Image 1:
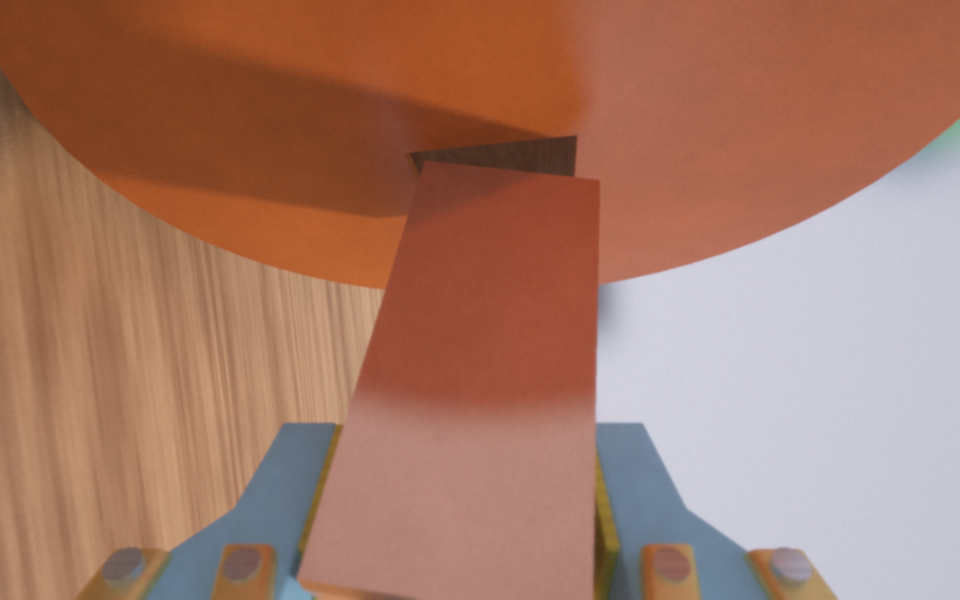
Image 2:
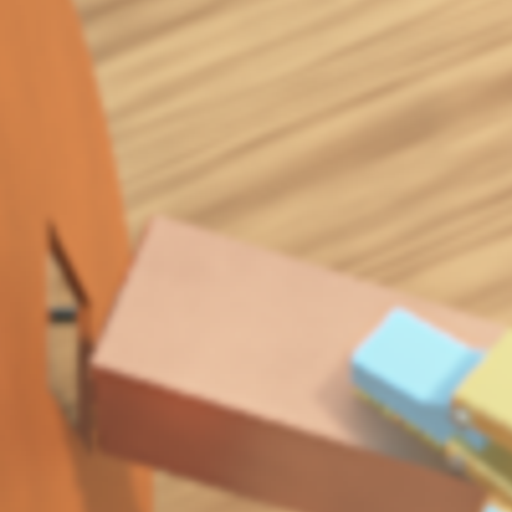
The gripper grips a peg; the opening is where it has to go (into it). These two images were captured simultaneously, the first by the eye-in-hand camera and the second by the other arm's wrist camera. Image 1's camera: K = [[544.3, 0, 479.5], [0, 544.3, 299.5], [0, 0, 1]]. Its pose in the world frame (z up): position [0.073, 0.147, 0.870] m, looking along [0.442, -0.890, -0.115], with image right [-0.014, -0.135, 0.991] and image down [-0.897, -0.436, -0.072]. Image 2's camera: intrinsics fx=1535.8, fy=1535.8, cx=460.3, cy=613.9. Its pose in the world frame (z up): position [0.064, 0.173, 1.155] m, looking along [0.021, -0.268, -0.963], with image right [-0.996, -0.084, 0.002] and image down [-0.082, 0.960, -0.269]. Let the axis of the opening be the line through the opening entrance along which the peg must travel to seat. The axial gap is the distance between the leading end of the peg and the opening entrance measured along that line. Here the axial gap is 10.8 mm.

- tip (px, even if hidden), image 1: [506, 227]
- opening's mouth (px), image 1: [497, 187]
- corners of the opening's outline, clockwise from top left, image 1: [403, 153], [577, 134], [572, 214], [438, 226]
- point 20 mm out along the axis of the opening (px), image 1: [501, 263]
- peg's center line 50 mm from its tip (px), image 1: [476, 423]
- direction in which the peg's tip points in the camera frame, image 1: [0.14, -0.80, 0.58]
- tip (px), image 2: [122, 335]
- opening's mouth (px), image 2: [72, 343]
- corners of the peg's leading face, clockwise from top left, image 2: [148, 219], [151, 315], [97, 446], [88, 359]
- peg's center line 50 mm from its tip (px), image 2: [352, 408]
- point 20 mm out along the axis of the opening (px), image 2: [167, 337]
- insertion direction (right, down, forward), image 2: [-1.00, 0.07, -0.02]
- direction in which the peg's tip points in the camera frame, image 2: [-0.95, -0.29, -0.05]
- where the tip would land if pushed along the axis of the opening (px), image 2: [70, 339]
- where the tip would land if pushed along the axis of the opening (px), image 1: [504, 187]
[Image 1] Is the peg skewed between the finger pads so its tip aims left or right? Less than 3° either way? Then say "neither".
right
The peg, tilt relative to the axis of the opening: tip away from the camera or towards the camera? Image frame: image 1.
away
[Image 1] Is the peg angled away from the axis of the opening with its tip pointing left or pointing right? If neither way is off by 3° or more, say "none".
right
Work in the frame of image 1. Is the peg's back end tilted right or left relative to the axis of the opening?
left
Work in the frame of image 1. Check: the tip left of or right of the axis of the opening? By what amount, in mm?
right, 1.7 mm
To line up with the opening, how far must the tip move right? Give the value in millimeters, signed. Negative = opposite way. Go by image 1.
-1.7
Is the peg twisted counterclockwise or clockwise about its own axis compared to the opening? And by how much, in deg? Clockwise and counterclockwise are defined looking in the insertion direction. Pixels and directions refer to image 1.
clockwise, 8°
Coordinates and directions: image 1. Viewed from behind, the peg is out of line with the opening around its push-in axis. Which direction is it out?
Clockwise
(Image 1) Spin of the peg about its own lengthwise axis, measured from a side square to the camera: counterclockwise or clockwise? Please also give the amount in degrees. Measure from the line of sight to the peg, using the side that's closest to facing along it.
counterclockwise, 3°
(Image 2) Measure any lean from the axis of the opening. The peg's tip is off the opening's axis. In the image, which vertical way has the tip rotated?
Up
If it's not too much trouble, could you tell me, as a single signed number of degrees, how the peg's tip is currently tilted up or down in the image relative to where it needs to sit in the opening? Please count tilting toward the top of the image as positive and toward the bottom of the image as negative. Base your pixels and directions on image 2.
+21°
